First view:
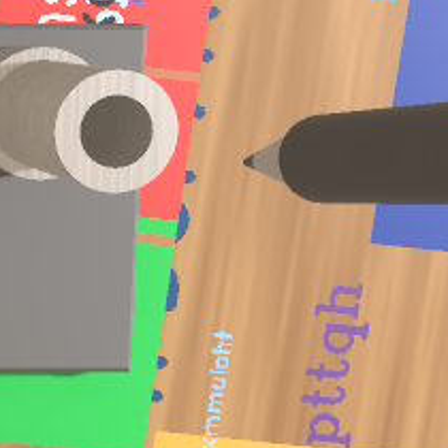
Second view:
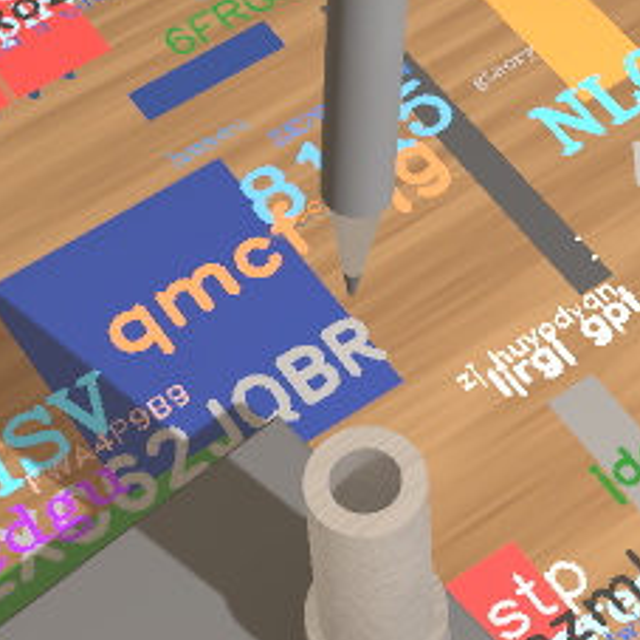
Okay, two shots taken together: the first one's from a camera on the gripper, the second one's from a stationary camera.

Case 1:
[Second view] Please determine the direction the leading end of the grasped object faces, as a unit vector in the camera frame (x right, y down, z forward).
[-0.05, 0.77, 0.63]
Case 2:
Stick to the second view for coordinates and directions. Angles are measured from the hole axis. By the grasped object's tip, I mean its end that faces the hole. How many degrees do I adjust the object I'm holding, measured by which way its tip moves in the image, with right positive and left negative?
5°
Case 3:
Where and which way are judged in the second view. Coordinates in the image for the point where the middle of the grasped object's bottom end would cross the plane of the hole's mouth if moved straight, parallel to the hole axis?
(366, 481)
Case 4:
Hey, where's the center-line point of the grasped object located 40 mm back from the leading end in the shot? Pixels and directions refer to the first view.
(424, 154)
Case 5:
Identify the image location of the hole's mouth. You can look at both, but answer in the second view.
(365, 480)
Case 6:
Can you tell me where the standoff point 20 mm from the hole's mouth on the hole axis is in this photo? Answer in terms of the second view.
(358, 399)
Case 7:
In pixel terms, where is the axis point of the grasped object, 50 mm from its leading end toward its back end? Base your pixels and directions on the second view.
(366, 5)
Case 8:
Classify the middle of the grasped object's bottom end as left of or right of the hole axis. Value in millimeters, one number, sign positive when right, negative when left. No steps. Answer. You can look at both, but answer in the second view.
0
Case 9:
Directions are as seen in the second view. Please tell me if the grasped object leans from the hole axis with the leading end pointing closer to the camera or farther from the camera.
Closer
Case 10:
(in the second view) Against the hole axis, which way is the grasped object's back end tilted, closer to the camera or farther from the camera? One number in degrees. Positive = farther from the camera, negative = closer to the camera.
+4
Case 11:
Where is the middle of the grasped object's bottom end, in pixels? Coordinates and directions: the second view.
(351, 293)
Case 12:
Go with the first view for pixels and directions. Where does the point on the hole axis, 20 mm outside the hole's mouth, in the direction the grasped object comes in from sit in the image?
(168, 143)
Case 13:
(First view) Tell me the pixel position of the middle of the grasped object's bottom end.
(247, 162)
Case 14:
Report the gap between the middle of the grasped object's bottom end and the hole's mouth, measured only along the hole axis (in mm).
44 mm
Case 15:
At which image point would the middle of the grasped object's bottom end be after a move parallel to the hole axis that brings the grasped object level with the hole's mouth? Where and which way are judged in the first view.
(118, 131)
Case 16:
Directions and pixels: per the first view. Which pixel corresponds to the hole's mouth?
(116, 131)
